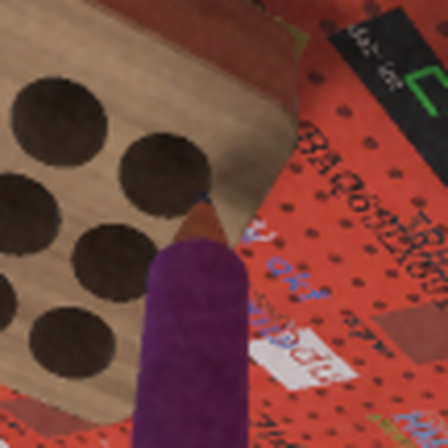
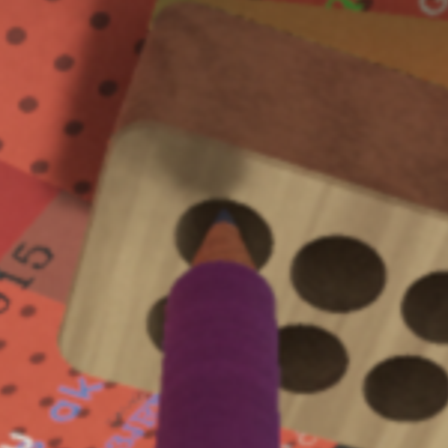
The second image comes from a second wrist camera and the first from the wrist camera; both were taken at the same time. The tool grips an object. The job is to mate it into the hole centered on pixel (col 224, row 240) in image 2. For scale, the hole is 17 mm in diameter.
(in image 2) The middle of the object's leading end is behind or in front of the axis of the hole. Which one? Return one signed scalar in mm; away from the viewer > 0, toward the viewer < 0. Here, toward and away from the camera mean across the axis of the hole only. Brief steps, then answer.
Image 2: leading end at [224, 214], hole at [224, 240]
Image 1: leading end at [203, 193], hole at [165, 176]
Let g be the gap along the axis, d the offset away from image 2's camera, and s the offset to the right in image 2
s ≈ -0.8 mm
In image 2 it looks -4.2 mm out along the axis: 0.58 g + 0.81 d = -4.2
In image 1 it looks 7.2 mm across the axis (right is positive): -0.98 d - 0.18 s = 7.2
Solving: g = 2.8 mm, d = -7.2 mm
Final answer: -7.2
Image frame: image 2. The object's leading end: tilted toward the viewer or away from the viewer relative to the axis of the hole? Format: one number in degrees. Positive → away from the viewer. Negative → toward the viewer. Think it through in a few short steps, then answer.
If it were straight, the object would be seen about 35° from end-on
It's seen about 31° from end-on
Its tail end leans 35 - 31 = 4° toward the viewer, so its leading end points away from the viewer
Final answer: 4
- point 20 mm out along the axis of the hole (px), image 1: [155, 227]
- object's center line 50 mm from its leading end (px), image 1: [193, 375]
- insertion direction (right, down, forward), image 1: [-0.05, -0.54, 0.84]
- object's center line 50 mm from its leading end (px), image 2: [219, 407]
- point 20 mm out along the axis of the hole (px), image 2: [209, 312]
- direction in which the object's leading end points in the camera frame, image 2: [-0.11, -0.59, 0.80]
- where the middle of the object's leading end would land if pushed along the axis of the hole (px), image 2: [226, 205]
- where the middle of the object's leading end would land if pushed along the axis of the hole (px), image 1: [204, 187]
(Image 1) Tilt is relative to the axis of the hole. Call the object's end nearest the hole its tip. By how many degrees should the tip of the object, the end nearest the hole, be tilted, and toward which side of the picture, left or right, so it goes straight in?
2° to the right
